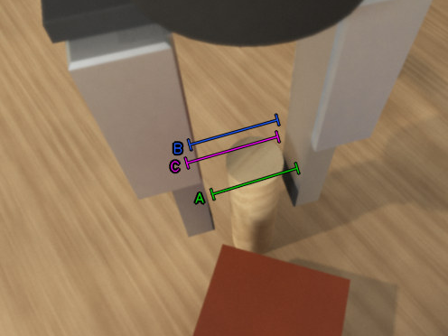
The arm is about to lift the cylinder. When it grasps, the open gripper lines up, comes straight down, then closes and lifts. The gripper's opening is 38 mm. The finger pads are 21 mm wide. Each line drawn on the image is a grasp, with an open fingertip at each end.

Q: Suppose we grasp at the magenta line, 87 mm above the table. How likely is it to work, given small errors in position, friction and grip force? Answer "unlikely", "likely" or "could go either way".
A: unlikely
